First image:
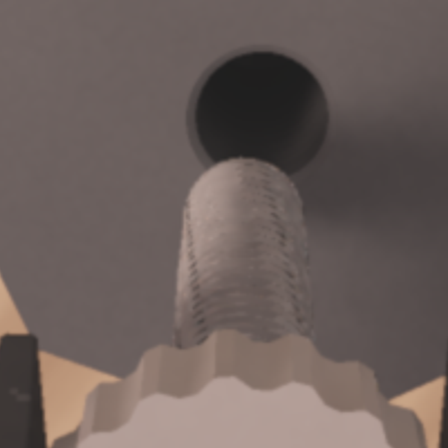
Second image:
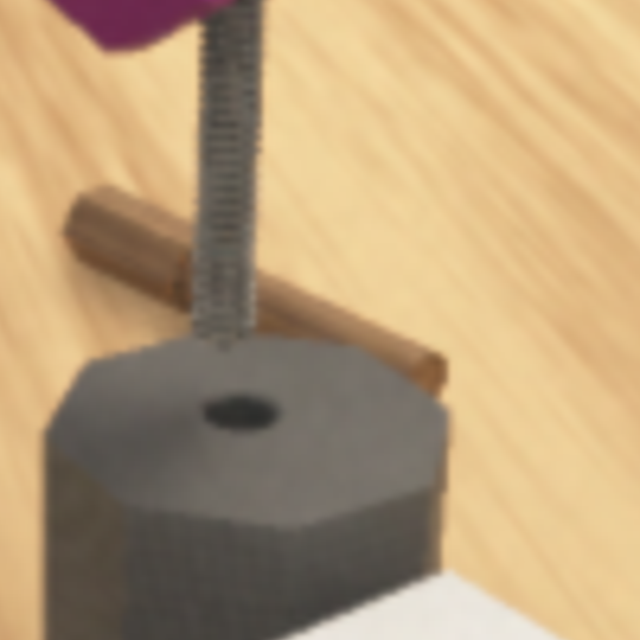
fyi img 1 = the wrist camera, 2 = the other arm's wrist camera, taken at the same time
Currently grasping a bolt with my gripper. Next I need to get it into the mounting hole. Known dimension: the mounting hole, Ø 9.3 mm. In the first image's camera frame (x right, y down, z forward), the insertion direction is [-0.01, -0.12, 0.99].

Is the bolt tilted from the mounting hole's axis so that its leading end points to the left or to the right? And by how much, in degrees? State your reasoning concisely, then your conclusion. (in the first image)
Leading end at [243, 214]
30 mm back along its center line: [243, 379]
If it were straight, that would be at [243, 379]
The difference has a component of 0.0 px to the left
At about 18.79 px/mm, that's 0.0 / 18.79 = 0.0 mm
Its back end leans asin(0.0 / 30) = 0° that way
Answer: 0°
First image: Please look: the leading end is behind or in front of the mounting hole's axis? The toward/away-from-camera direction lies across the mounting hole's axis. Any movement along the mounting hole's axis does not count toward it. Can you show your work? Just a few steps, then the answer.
The first image: leading end at [243, 214], mounting hole at [262, 119]
The second image: leading end at [222, 334], mounting hole at [241, 410]
Let g be the gap along the axis, d the offset away from the first image's camera, and s the offset to the right in the first image
s ≈ -1.3 mm
In the first image it looks 6.1 mm out along the axis: 0.25 g + 0.97 d + 0.01 s = 6.1
In the second image it looks 9.2 mm out along the axis: 0.88 g + 0.27 d - 0.39 s = 9.2
Solving: g = 8.6 mm, d = 4.1 mm
Answer: behind
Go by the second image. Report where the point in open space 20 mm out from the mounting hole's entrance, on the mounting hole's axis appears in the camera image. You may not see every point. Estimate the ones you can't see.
[246, 262]
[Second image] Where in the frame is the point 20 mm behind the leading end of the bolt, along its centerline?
[227, 184]
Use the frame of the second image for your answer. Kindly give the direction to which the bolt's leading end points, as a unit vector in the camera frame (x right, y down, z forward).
[0.00, 0.92, 0.39]
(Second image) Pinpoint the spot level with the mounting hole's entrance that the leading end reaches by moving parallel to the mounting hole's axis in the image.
[220, 396]
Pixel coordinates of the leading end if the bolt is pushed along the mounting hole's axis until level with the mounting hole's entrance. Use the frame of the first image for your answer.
[243, 177]
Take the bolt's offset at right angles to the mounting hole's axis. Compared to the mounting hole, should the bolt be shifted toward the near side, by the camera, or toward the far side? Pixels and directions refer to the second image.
Toward the near side, 3.4 mm.
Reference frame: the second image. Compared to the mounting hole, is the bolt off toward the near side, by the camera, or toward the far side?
Toward the far side, 3.4 mm.
